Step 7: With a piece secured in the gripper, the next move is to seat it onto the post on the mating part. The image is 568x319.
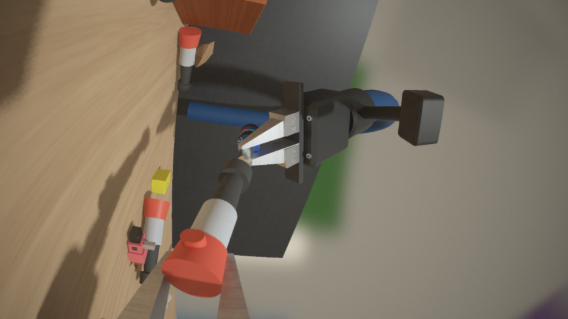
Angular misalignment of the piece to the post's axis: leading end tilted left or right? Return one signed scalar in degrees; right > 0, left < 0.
6.3
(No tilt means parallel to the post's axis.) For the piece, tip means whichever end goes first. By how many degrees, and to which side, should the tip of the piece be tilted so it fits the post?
6.3° to the left
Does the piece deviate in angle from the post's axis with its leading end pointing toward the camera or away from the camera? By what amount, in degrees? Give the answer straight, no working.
toward, 6.3°
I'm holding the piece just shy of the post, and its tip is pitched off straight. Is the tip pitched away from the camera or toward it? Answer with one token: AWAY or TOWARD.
TOWARD
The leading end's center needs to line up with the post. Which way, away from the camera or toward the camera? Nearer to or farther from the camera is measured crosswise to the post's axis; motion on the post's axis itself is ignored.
away
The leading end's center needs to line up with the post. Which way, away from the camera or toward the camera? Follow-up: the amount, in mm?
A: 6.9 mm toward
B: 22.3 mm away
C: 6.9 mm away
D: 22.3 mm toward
C
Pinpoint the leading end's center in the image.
[237, 171]
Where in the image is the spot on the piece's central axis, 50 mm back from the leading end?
[212, 230]
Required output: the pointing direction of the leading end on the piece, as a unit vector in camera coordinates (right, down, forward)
[0.12, -0.49, 0.86]
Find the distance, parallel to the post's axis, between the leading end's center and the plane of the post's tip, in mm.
25.6 mm
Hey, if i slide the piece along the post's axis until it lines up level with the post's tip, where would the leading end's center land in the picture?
[242, 153]
